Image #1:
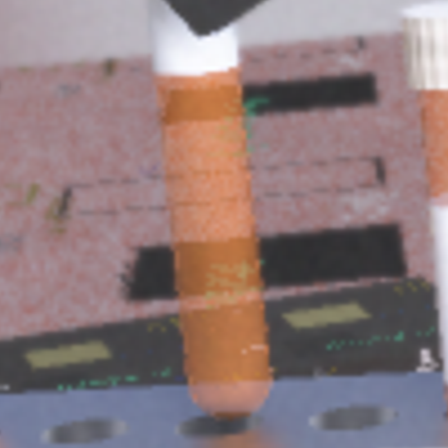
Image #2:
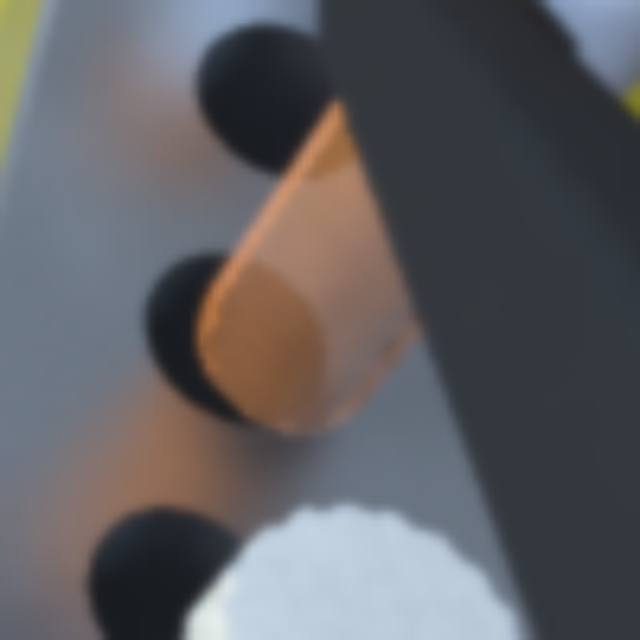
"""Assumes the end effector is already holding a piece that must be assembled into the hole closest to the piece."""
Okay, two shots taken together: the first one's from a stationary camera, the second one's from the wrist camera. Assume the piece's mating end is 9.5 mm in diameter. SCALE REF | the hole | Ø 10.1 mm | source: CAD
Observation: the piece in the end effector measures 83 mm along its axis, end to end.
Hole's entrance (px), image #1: (219, 424)
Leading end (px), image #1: (233, 417)
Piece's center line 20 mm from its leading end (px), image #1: (215, 248)
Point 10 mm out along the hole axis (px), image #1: (210, 340)
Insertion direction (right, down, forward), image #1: [0.08, 0.97, 0.22]
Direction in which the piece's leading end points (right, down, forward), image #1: [0.08, 0.97, 0.22]
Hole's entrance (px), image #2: (234, 337)
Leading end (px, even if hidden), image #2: (268, 371)
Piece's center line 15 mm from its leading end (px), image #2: (339, 275)
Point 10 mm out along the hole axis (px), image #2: (279, 274)
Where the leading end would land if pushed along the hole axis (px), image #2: (267, 372)
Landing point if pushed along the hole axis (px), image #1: (233, 419)
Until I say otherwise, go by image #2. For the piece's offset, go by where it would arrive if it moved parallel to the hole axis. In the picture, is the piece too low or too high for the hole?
It's too low in the picture.
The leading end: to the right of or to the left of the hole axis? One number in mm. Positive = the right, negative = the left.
1.4
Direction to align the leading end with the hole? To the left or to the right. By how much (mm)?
1.4 mm left
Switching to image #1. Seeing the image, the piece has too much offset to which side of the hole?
The right
